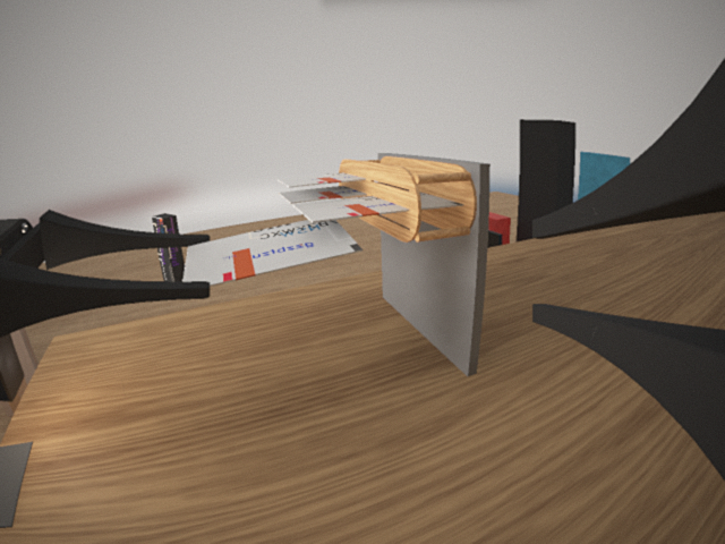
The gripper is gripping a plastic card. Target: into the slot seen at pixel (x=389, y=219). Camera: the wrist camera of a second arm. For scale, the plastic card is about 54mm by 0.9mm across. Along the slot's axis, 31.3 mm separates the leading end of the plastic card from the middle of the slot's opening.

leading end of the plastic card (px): (345, 230)
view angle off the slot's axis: 67 degrees
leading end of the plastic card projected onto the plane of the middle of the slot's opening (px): (399, 224)
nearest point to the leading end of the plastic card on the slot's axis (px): (338, 226)
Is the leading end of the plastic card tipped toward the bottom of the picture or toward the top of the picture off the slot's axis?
up
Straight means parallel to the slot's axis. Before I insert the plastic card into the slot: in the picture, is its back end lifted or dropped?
Dropped
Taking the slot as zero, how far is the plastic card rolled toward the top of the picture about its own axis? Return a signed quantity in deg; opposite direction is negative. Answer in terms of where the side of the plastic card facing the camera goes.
-7
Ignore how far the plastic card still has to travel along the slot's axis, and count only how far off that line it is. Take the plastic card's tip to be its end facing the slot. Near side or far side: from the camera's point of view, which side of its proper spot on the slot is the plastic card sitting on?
Near side
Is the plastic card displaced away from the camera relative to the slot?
No
